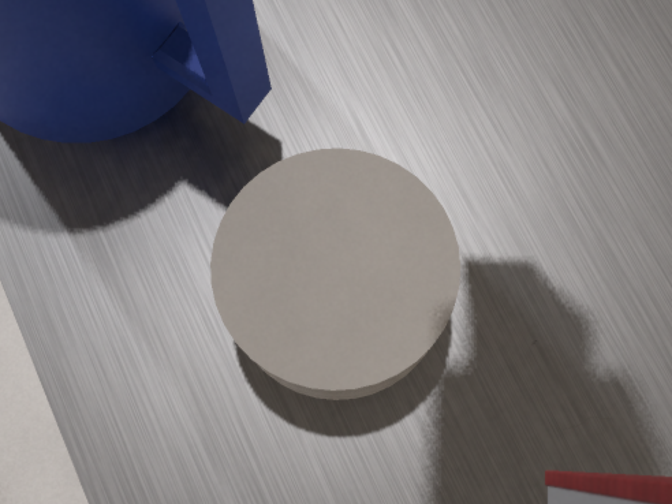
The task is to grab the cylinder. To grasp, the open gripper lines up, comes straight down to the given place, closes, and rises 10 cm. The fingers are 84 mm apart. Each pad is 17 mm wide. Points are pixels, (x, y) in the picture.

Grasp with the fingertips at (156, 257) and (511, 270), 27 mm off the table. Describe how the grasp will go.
It's held firmly, and lifts cleanly.
